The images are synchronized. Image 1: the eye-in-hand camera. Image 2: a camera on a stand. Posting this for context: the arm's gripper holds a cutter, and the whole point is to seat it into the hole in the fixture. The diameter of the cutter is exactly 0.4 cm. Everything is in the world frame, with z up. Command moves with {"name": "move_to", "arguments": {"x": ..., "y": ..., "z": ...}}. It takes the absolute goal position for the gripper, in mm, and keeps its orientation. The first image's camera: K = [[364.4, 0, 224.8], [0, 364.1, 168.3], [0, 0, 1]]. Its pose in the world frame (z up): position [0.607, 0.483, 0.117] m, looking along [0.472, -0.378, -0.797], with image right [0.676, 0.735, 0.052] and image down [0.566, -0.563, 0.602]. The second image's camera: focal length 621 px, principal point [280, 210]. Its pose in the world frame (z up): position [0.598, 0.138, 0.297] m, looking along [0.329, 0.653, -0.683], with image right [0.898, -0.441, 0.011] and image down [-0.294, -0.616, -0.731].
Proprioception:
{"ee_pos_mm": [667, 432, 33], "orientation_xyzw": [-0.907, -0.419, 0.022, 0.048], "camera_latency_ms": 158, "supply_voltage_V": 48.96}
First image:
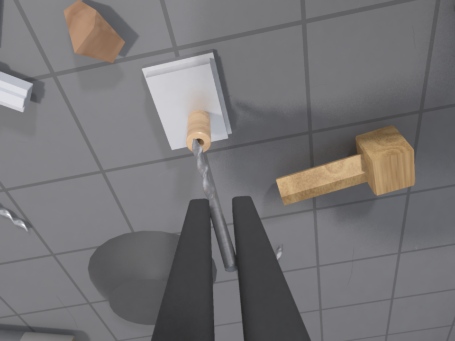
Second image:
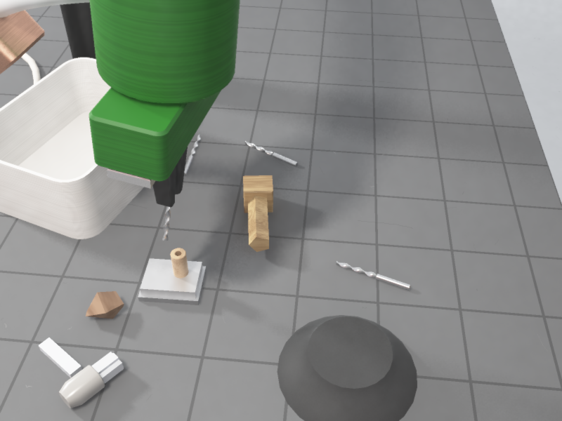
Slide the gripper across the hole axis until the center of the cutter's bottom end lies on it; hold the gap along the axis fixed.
{"name": "move_to", "arguments": {"x": 673, "y": 427, "z": 33}}
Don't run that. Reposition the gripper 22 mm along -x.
{"name": "move_to", "arguments": {"x": 645, "y": 432, "z": 33}}
